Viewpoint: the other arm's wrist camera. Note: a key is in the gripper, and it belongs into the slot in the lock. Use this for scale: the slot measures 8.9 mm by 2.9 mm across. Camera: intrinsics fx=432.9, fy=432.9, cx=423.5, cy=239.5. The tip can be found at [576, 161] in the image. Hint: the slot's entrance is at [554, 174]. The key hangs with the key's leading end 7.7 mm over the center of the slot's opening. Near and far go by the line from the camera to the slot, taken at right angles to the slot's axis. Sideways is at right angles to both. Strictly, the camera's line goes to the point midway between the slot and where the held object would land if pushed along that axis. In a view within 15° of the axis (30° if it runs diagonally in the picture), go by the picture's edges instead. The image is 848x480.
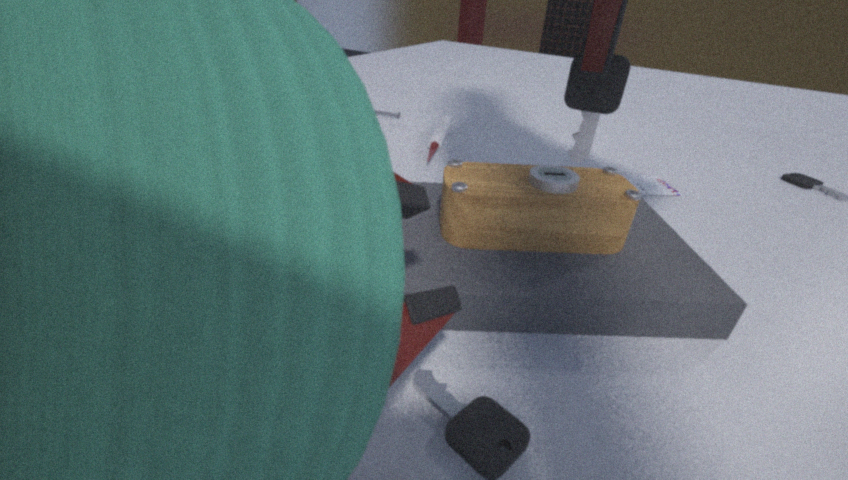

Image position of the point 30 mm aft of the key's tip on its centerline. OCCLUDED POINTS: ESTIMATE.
[595, 84]

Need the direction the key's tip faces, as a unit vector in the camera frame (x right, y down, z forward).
[-0.05, 0.85, 0.53]

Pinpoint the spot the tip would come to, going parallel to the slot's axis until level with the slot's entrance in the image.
[571, 179]

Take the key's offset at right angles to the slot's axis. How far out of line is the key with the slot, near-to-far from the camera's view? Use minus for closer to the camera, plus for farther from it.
-2 mm

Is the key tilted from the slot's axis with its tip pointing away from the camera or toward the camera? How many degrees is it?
0°

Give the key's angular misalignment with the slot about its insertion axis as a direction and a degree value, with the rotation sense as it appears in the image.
clockwise 25 deg

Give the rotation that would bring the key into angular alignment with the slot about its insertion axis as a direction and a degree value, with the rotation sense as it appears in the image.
anticlockwise 25 deg
